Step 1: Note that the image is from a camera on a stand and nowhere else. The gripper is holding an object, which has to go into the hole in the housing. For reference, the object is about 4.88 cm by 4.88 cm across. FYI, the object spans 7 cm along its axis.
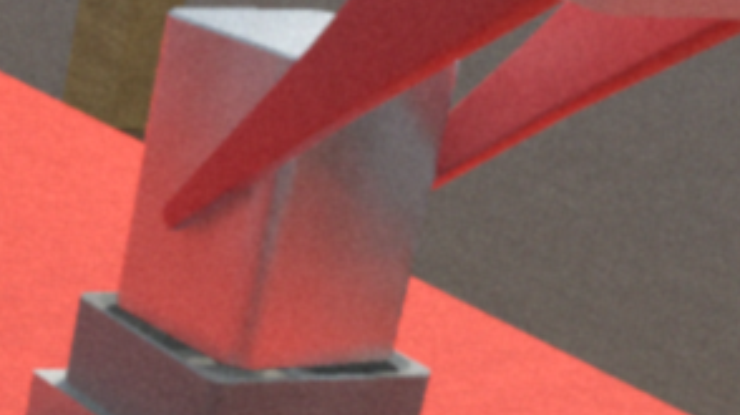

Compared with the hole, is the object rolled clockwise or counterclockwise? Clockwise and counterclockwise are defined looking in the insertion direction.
counterclockwise
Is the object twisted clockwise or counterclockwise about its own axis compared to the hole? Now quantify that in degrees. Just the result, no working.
counterclockwise, 4 degrees
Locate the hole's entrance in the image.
(250, 331)
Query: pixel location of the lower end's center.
(251, 330)
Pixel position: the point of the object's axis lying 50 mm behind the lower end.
(294, 120)
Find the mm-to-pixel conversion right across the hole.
4.5
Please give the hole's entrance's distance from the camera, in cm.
53.5 cm
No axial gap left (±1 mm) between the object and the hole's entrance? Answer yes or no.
yes
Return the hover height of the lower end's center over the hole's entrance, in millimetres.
0.2 mm
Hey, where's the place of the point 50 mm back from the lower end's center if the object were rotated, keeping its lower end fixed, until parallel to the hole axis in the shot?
(294, 120)
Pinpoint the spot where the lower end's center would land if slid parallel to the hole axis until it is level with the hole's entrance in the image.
(251, 331)
